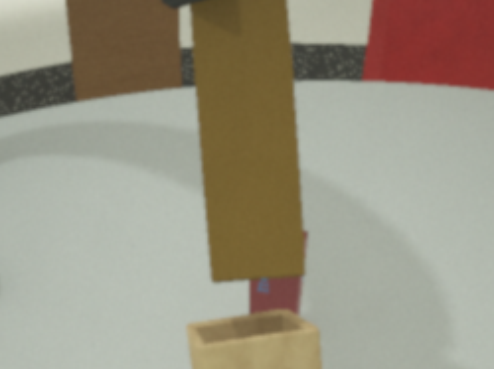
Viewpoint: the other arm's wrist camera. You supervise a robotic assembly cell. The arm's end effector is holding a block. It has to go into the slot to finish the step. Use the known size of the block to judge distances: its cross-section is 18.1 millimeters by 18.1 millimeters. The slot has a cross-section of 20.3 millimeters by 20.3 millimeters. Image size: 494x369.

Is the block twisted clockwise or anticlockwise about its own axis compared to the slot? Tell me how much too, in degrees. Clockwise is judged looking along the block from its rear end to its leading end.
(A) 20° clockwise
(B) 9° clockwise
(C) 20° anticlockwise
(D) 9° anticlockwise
B
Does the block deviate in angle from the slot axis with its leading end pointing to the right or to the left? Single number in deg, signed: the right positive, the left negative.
-2
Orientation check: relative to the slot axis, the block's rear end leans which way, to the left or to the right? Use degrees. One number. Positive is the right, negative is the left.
2
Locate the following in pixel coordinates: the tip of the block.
(255,273)
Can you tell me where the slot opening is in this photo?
(247,325)
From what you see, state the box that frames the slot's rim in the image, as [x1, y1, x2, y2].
[194, 311, 308, 342]
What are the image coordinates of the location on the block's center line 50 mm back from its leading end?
(238,37)
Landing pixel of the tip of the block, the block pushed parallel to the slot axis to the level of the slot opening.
(260,324)
